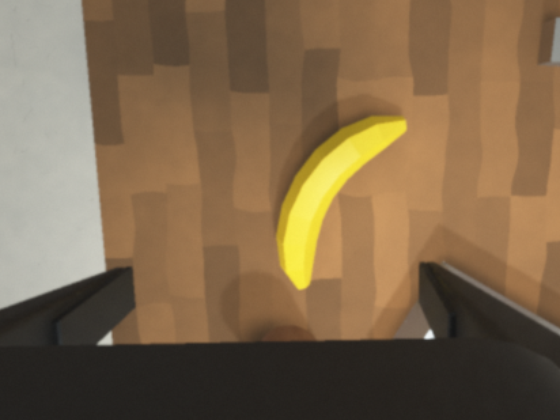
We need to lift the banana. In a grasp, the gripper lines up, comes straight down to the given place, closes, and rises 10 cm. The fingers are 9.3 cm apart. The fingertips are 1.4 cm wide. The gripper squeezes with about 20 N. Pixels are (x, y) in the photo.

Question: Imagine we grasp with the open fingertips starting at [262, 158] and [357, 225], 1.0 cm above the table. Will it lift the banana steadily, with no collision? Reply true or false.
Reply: true
